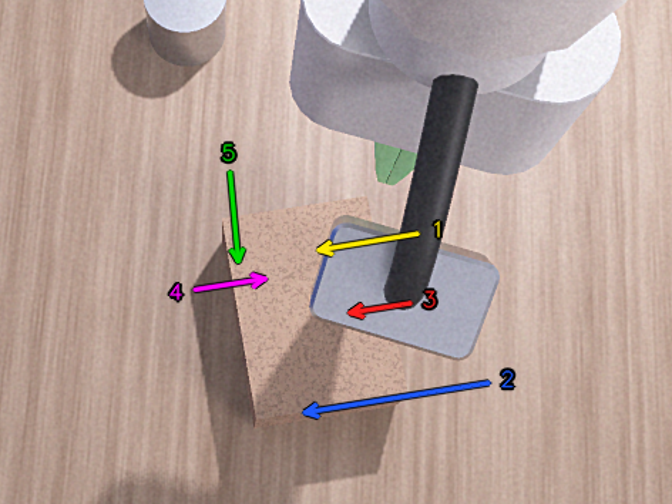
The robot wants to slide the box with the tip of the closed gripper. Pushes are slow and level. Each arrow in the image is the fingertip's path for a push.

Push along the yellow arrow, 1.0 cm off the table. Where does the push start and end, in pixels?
From [417, 233] to [319, 250]

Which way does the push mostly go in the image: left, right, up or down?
left

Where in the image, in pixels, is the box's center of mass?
[309, 313]

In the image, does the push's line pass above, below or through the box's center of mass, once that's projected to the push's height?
Above it

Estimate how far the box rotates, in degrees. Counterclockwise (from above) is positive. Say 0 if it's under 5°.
23
